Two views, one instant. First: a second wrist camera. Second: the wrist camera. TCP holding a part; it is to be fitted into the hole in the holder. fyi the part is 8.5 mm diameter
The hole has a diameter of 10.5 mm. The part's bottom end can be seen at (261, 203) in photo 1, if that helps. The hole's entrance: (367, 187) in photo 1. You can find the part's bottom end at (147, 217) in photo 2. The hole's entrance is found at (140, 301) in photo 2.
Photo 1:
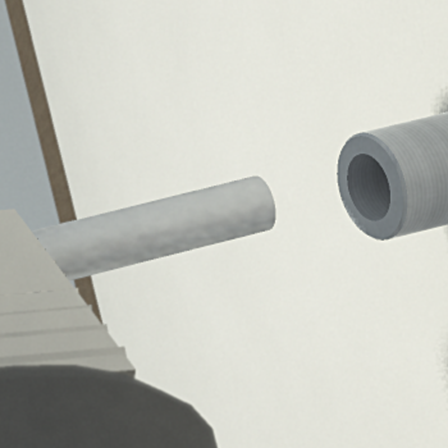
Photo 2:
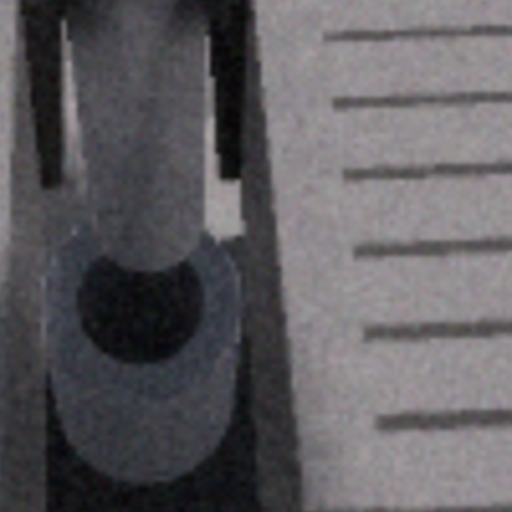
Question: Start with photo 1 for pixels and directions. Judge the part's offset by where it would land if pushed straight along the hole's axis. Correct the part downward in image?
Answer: Yes
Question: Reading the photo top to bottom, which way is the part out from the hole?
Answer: Toward the top
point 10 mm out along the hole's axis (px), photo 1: (305, 202)
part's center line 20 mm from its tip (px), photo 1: (133, 235)
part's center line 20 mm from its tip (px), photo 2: (142, 117)
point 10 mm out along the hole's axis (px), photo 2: (139, 262)
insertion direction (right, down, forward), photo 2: [0.00, 0.50, 0.87]
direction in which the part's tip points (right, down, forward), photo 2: [0.01, 0.49, 0.87]
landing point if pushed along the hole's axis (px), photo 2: (149, 285)
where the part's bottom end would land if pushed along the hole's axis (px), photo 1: (364, 178)
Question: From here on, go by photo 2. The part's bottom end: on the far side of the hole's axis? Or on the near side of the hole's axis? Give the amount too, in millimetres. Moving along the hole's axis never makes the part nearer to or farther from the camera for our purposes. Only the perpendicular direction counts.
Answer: 1.3 mm to the far side
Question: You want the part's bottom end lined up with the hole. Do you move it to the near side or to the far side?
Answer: near side
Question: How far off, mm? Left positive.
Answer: -0.8 mm
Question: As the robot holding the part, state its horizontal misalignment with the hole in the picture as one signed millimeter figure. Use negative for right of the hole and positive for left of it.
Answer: -0.8 mm
